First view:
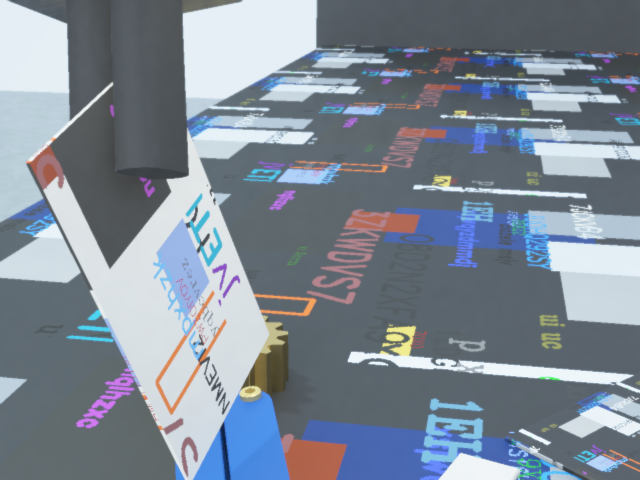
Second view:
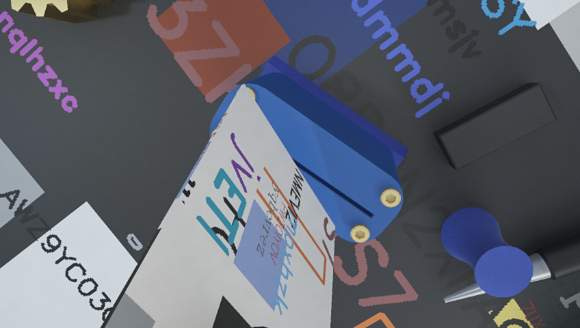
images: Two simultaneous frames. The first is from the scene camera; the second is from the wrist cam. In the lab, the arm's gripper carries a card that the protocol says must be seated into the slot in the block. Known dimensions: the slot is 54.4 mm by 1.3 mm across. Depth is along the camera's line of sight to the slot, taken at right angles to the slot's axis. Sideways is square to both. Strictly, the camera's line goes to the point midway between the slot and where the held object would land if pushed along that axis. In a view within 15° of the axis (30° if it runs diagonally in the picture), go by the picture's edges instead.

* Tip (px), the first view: (232, 403)
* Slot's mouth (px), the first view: (224, 452)
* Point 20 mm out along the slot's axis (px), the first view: (213, 381)
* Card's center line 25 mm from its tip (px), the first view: (197, 326)
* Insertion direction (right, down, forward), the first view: [0.11, 0.94, 0.31]
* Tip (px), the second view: (292, 162)
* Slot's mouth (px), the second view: (303, 168)
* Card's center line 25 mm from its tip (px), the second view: (280, 218)
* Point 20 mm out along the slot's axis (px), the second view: (293, 191)
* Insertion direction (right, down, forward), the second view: [0.17, -0.30, 0.94]
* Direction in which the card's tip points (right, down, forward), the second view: [0.13, -0.55, 0.83]
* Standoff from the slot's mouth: 11 mm
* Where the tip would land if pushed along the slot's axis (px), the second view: (298, 152)
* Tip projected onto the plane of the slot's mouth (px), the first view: (238, 441)

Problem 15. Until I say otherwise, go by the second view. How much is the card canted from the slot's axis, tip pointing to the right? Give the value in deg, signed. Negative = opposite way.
-8

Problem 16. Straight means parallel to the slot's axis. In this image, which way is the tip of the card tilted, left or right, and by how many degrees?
Left, 8 degrees

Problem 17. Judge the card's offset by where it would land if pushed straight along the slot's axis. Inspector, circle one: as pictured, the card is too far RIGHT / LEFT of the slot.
Left

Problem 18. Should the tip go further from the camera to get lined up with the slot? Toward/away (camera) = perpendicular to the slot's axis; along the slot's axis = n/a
Yes

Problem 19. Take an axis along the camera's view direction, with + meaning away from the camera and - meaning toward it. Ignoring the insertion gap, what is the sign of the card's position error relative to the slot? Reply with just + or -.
-

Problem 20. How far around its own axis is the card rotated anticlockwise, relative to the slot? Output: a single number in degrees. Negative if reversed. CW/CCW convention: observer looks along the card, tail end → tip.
-29

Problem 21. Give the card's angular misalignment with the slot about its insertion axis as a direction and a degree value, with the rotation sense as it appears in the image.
clockwise 29 deg

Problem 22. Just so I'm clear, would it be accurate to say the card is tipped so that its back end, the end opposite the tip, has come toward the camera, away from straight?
No

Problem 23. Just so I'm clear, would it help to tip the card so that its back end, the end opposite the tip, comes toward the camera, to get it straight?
Yes
